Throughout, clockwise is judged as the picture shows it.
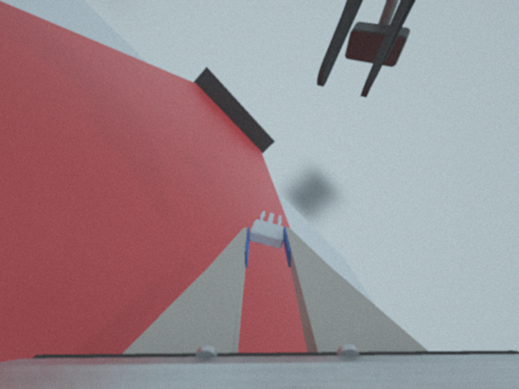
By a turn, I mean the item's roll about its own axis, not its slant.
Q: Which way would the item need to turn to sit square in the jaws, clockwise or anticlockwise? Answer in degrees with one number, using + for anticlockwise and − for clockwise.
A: 14
